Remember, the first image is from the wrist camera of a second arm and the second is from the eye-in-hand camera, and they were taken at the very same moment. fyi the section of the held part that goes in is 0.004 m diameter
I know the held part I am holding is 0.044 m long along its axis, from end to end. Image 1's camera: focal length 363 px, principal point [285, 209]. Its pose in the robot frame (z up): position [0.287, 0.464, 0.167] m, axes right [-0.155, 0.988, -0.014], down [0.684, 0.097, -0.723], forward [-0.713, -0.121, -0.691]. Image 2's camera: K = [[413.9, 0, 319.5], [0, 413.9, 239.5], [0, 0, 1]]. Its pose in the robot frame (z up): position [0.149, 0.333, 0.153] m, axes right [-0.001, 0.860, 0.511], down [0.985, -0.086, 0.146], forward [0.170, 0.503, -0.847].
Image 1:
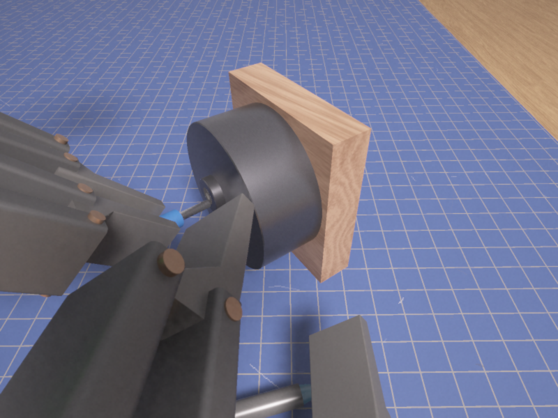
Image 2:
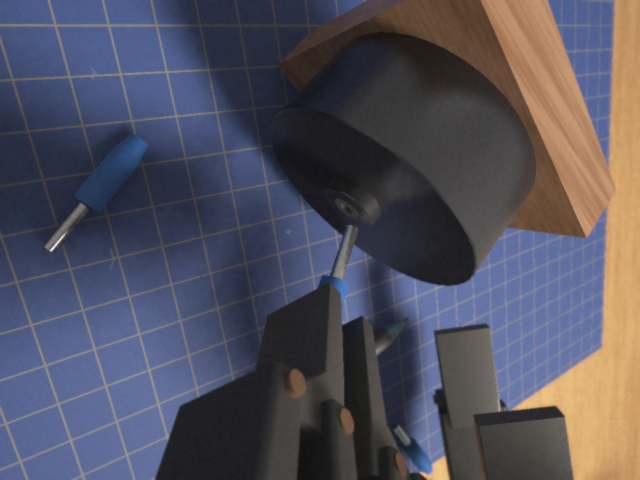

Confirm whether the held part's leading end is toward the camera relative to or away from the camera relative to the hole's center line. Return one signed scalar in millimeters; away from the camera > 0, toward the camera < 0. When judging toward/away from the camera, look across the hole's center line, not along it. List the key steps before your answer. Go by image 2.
Image 2: tip at [353, 225], hole at [346, 208]
Image 1: tip at [208, 203], hole at [207, 195]
Let g be the gap along the axis, d the offset away from image 2's camera, and s the offset to the right in image 2
s ≈ 4.8 mm
In image 2 it looks 2.8 mm out along the axis: 0.94 g + 0.34 d - 0.01 s = 2.8
In image 1 it looks 3.3 mm across the axis (down is positive): 0.98 d + 0.2 s = 3.3
Solving: g = 2.2 mm, d = 2.4 mm
Final answer: 2.4
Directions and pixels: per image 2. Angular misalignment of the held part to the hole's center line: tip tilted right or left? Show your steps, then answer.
Tip at [353, 225]
10 mm back along its center line: [343, 255]
If it were straight, that would be at [333, 250]
The difference has a component of 11.4 px right
At about 3.32 px/mm, that's 11.4 / 3.32 = 3.4 mm
Its back end leans asin(3.4 / 10) = 20° that way, so its tip points left
Final answer: Left
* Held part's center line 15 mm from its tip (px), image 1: [183, 215]
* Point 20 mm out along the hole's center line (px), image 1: [168, 212]
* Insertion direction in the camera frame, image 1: [0.82, -0.40, 0.41]
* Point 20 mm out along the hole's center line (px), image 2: [305, 258]
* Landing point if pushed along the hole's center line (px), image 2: [357, 220]
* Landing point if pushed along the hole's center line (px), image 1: [212, 201]
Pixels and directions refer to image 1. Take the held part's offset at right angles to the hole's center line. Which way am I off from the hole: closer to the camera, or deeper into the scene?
Closer to the camera.
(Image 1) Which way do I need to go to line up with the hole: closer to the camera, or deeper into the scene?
Deeper into the scene.
